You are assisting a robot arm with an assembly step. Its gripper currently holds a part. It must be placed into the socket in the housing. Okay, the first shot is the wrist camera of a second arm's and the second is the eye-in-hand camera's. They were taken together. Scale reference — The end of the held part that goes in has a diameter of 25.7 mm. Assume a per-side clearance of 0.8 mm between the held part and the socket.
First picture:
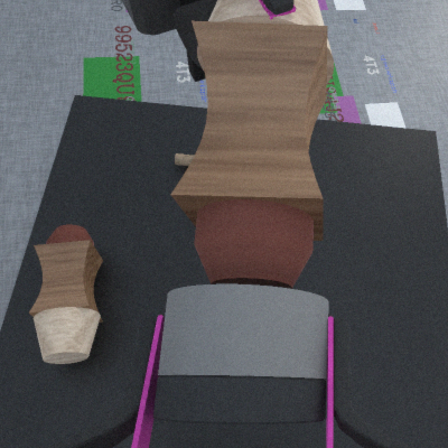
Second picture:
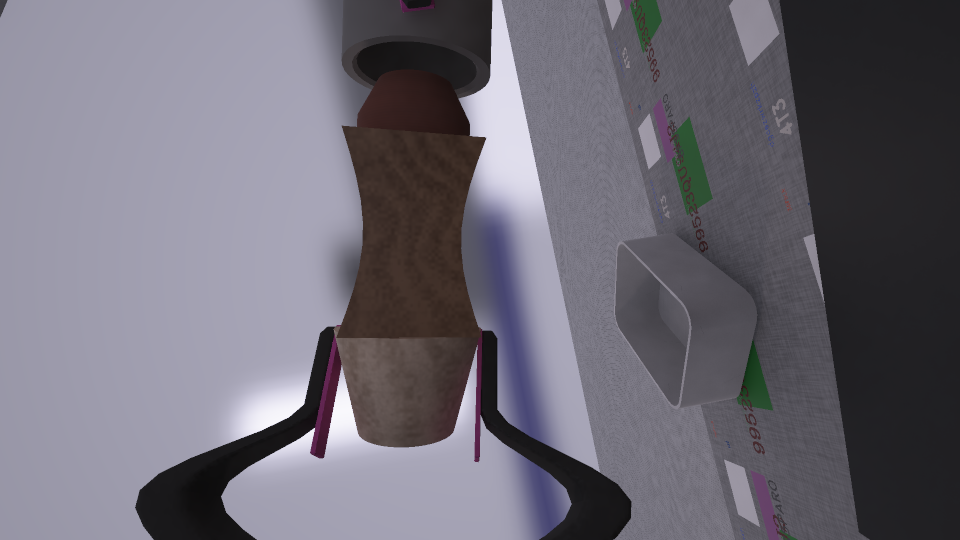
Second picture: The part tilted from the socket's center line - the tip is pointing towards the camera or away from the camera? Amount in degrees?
0 degrees
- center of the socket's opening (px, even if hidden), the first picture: [250, 300]
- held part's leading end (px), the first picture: [252, 286]
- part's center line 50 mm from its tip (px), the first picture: [265, 85]
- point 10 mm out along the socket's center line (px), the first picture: [253, 255]
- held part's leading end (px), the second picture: [415, 86]
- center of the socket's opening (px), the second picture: [417, 73]
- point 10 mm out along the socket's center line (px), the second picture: [416, 116]
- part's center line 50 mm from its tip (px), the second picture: [410, 301]
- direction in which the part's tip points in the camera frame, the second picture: [0.02, -1.00, 0.00]
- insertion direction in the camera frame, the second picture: [0.03, -1.00, 0.00]
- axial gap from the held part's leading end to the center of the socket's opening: 2.9 mm
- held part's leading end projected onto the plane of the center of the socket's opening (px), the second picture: [415, 73]
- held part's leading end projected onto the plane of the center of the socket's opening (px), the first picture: [251, 299]
